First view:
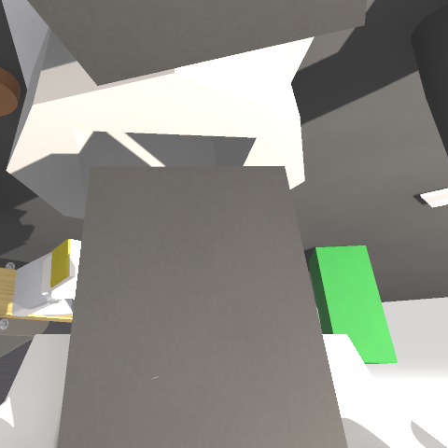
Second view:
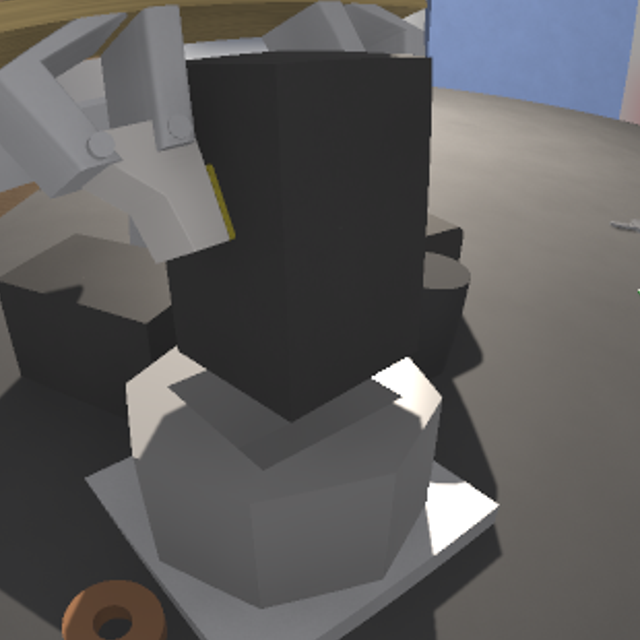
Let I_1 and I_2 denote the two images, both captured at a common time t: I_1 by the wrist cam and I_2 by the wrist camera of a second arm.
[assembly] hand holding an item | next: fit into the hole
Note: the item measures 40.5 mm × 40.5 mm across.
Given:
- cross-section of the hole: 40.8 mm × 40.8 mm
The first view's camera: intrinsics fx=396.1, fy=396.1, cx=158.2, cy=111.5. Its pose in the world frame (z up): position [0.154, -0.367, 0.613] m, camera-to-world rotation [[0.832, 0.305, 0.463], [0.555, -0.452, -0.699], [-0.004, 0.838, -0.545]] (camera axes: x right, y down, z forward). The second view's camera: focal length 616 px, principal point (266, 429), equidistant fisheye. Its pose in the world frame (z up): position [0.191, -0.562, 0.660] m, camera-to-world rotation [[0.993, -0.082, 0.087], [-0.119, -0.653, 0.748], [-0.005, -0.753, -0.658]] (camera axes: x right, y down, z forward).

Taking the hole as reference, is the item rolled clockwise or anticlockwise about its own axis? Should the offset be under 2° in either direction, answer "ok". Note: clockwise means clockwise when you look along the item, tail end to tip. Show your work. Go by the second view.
Across its tip, its midline runs from (229, 383) to (354, 322)
Matched to the hole, that would run from (225, 380) to (359, 324)
So it's rolled about 4° anticlockwise
Answer: anticlockwise
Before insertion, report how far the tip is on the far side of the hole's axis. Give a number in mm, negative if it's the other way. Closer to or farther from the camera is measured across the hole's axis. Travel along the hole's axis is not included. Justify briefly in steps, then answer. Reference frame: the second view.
The second view: tip at (296, 350), hole at (282, 391)
The first view: tip at (182, 207), hole at (159, 177)
Let g be the gap along the axis, d the offset away from the second view's camera, and s the offset to the right in the second view
s ≈ 3.9 mm
In the second view it looks 9.5 mm out along the axis: 0.83 g + 0.56 d - 0.01 s = 9.5
In the first view it looks 7.3 mm out along the axis: 0.88 g - 0.36 d + 0.31 s = 7.3
Solving: g = 8.6 mm, d = 4.2 mm
Answer: 4.2
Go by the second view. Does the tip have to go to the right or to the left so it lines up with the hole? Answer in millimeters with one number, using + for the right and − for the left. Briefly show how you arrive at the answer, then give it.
Tip at (296, 350), hole at (282, 391)
Gap along the axis ≈ 8.6 mm
Pushed straight in, it lands at (297, 380)
Its miss has a component of 16.0 px to the right
Scale that way ≈ 4.14 px/mm
Offset = 16.0 / 4.14 = 3.9 mm
Answer: -3.9
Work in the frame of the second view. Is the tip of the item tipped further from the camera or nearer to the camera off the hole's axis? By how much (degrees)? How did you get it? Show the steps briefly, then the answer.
If it were straight, the item would be seen about 60° from end-on
It's seen about 60° from end-on
Its tail end leans 60 - 60 = 0°
Answer: 0°
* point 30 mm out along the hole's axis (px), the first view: (160, 301)
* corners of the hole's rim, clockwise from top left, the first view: (74, 130), (256, 137), (220, 211), (87, 207)
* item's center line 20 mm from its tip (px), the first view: (186, 293)
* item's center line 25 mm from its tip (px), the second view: (293, 251)
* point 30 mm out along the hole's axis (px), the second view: (276, 274)
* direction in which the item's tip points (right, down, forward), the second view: [0.05, 0.79, 0.61]
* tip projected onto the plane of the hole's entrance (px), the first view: (181, 176)
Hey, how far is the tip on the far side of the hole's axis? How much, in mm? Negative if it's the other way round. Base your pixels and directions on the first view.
-0.5
